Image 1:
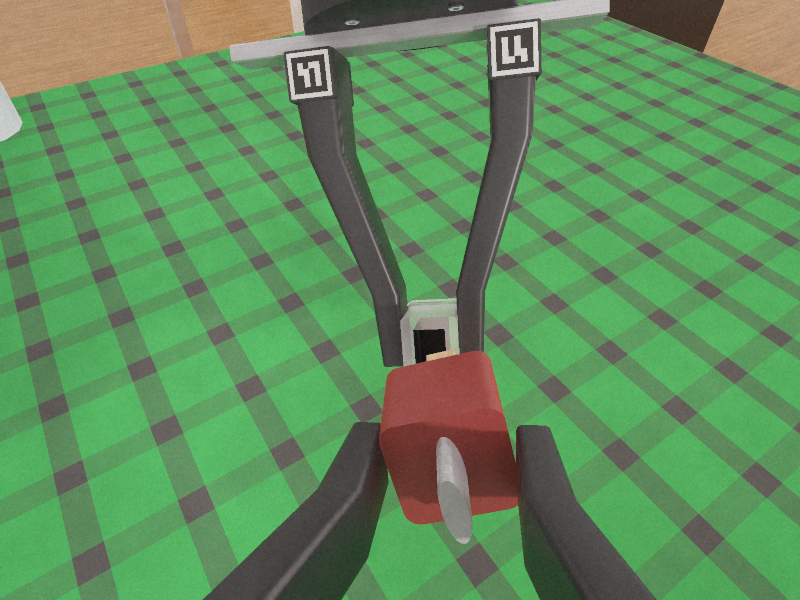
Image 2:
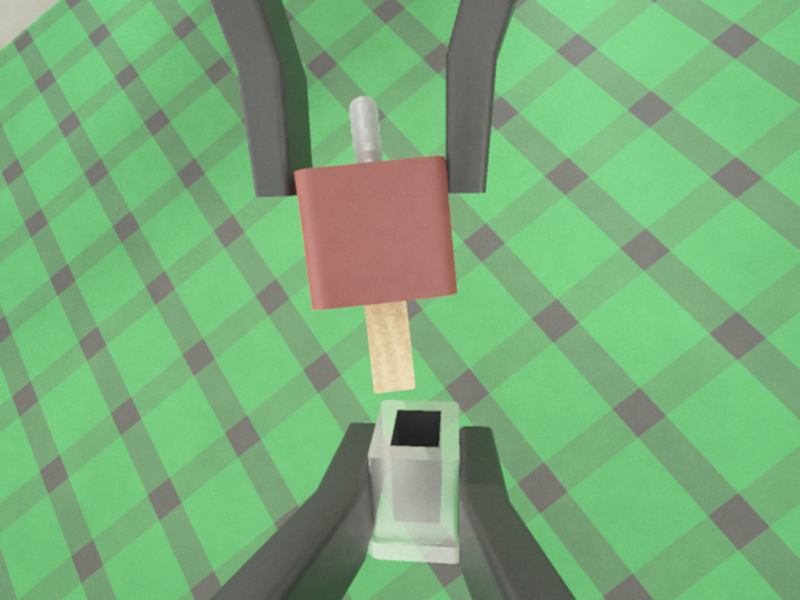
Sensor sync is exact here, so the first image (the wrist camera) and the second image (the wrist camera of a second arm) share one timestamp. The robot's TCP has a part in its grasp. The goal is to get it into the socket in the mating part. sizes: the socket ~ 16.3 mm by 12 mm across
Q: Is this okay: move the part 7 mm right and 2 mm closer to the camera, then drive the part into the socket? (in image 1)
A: Not yet. That move goes the wrong way. Swing the part's back end 9.4 degrees left and 10.3 degrees closer to the camera, pivoting on its tip. Roll it 10.0 degrees clockwise, as seen from its back end. Move the part 7 mm left and 2 mm closer to the camera. Then guide it straight in.

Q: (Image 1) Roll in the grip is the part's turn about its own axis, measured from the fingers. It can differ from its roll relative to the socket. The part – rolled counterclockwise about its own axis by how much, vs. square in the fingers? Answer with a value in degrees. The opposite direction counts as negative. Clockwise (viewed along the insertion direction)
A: 11.0

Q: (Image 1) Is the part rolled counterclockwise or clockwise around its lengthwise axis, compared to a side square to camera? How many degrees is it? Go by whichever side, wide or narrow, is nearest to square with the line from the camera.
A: counterclockwise, 9.9 degrees
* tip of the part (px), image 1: (444, 368)
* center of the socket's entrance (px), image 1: (430, 350)
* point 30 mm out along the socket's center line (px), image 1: (421, 375)
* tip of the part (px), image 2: (393, 383)
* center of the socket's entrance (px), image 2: (416, 427)
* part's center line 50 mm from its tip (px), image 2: (371, 187)
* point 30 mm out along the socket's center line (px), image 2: (414, 319)
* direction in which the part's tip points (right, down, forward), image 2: [0.11, 0.99, 0.12]
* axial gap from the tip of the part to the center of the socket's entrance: 10 mm
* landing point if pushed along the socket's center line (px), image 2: (395, 418)
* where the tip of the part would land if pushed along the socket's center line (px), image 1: (446, 359)

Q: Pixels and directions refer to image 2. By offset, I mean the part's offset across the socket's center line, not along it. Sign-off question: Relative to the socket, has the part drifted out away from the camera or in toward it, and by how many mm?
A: Out away from the camera, 5 mm

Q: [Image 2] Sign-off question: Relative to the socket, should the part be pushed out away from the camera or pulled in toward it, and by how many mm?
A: In toward the camera, 5 mm
